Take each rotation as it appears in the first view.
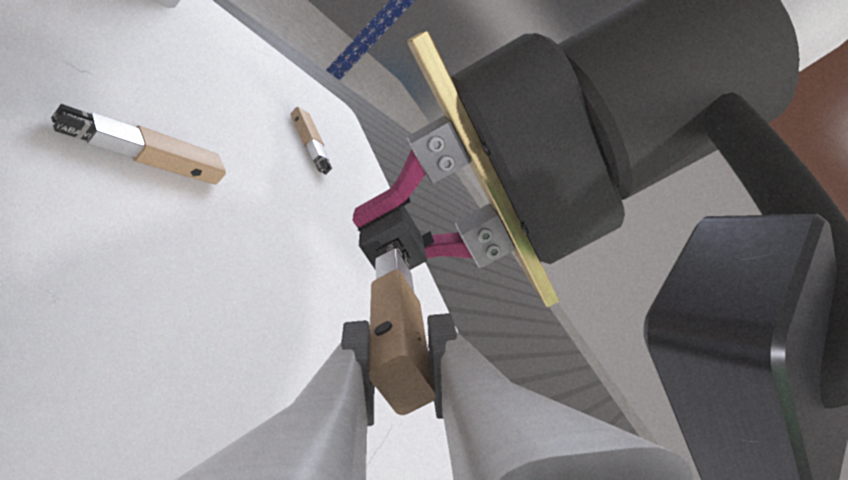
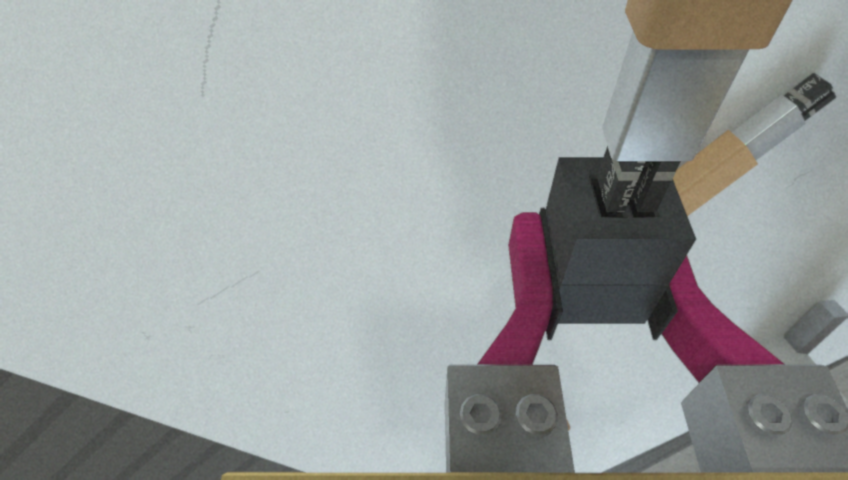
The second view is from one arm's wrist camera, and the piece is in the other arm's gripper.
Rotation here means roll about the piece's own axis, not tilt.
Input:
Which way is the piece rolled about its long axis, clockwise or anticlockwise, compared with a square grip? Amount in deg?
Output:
26 degrees anticlockwise
